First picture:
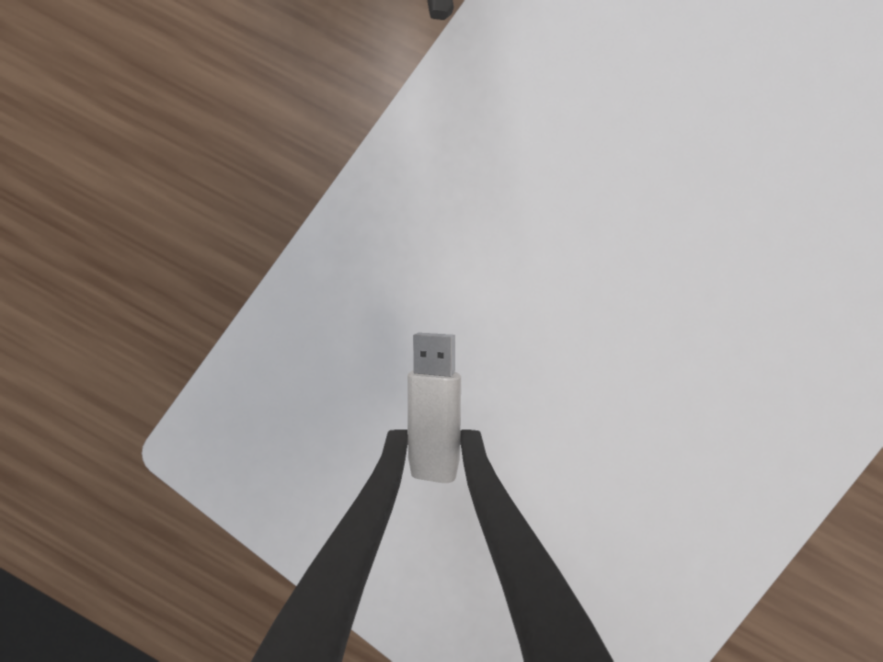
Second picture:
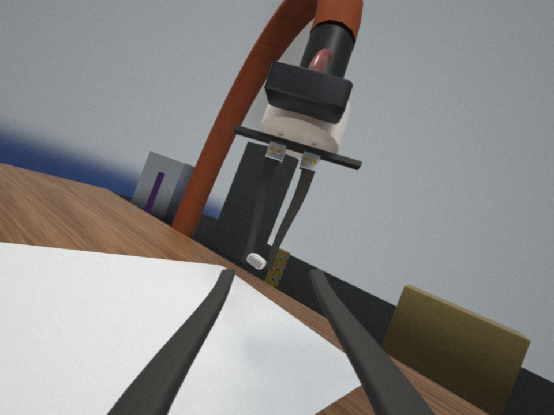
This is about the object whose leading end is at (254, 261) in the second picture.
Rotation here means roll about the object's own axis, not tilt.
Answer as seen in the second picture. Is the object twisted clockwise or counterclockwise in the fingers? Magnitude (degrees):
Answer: Clockwise, 18°

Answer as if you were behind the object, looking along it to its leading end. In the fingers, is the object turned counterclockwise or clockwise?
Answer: Counterclockwise

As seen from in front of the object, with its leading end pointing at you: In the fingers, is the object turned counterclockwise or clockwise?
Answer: Clockwise
